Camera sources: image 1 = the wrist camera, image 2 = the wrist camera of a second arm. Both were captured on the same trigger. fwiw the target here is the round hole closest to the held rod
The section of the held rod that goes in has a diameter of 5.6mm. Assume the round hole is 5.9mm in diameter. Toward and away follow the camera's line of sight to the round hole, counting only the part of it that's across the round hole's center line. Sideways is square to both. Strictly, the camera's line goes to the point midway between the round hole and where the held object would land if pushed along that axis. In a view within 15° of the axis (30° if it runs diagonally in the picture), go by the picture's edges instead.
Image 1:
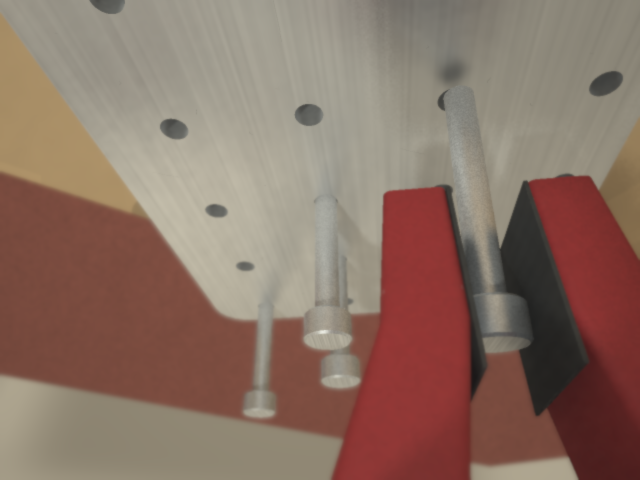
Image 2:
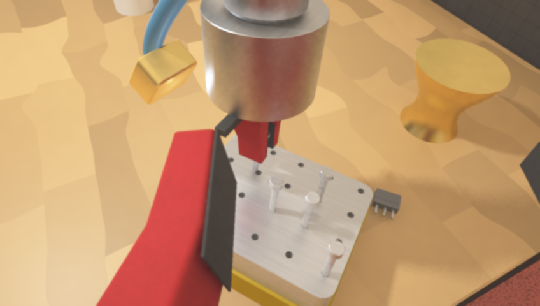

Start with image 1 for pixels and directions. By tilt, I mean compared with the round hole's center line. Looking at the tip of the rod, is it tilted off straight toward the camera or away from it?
Toward

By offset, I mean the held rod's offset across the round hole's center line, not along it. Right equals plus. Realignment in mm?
-1.3 mm

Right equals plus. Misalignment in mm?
1.3 mm

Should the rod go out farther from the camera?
Yes

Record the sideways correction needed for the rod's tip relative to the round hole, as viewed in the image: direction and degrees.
Left, 4°

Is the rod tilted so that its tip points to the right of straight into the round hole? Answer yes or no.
yes

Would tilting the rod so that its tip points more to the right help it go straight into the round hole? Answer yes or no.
no
